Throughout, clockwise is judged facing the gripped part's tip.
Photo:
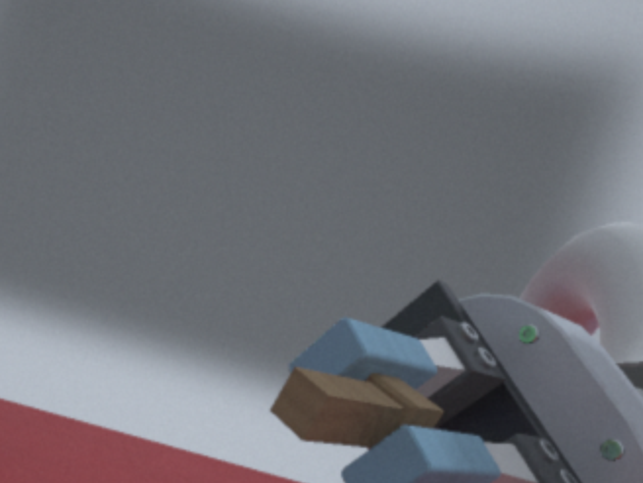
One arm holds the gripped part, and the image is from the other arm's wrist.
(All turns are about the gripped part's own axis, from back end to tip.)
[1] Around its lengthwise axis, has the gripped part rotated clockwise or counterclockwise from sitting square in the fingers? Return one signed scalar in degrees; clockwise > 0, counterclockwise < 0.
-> -22

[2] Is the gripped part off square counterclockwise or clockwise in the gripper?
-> Counterclockwise

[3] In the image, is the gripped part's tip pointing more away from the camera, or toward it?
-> Toward
